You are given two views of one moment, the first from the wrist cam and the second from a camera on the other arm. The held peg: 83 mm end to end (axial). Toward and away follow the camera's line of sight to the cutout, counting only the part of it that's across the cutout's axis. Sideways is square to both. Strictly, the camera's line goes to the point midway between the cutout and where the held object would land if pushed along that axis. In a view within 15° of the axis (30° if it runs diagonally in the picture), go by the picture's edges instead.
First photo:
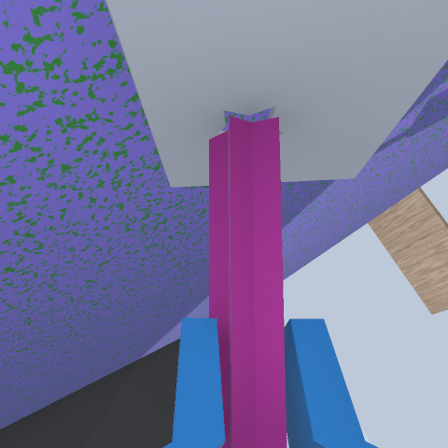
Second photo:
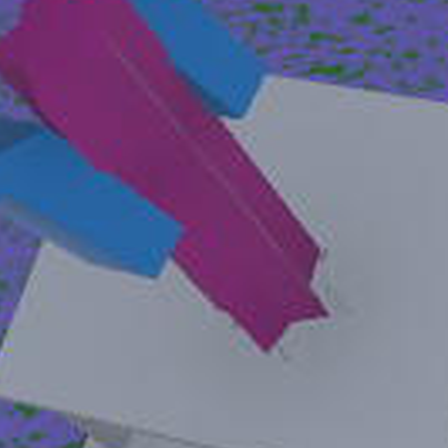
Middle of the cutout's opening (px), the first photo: x=247, y=129
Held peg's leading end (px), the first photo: x=247, y=134
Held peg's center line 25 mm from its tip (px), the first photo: x=248, y=235
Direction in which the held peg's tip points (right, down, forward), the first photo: [0.01, -0.99, 0.12]
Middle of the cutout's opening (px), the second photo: x=289, y=300
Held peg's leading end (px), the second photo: x=277, y=295
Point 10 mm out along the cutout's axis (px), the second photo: x=266, y=274
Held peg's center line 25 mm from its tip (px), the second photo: x=221, y=229
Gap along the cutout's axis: 0.21 cm
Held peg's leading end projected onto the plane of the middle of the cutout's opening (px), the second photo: x=282, y=300
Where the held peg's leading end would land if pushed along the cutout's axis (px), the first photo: x=246, y=126
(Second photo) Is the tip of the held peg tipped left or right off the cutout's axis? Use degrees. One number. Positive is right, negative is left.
-1
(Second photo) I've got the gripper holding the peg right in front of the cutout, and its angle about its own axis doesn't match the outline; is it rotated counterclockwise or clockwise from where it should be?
It's rotated 9° clockwise from where it should be.
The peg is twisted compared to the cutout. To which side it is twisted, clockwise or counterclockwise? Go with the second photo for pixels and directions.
Clockwise
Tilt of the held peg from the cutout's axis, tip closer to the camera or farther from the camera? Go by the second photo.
Farther
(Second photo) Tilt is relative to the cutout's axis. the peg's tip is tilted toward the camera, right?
no
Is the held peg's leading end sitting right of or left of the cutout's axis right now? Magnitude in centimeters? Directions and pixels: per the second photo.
0.08 cm left
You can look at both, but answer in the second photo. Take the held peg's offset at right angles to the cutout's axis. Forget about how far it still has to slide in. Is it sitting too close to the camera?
No
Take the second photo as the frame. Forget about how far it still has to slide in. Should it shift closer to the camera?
Yes
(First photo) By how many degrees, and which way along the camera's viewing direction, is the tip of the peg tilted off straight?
2° toward the camera
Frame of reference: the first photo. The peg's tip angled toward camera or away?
toward
